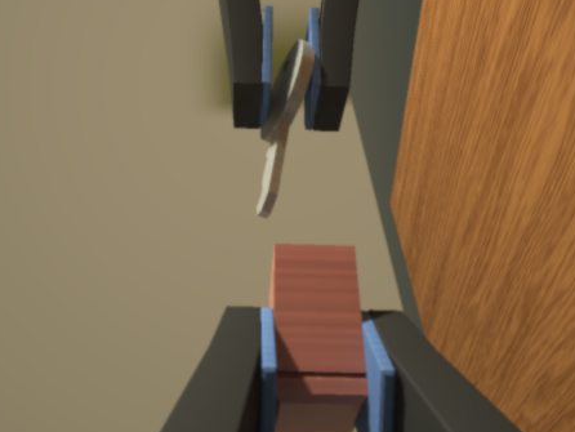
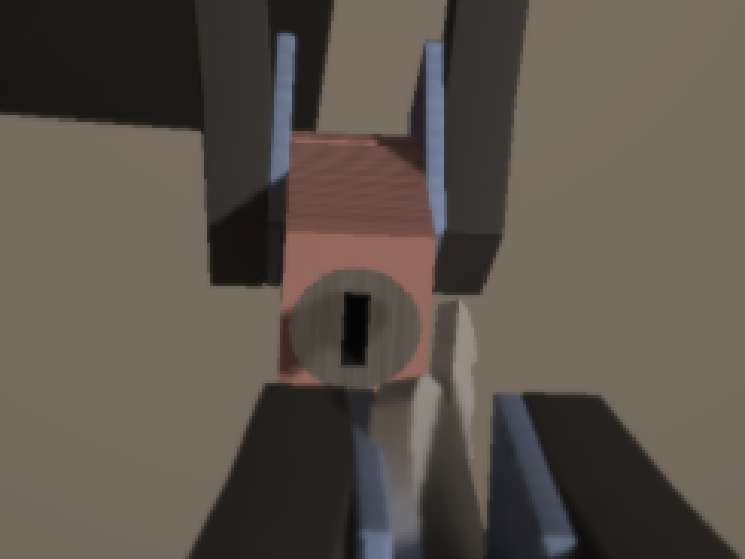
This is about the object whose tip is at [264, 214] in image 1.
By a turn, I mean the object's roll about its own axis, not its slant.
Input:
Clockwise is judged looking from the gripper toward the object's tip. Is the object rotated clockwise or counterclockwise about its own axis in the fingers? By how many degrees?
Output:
Counterclockwise, 19°
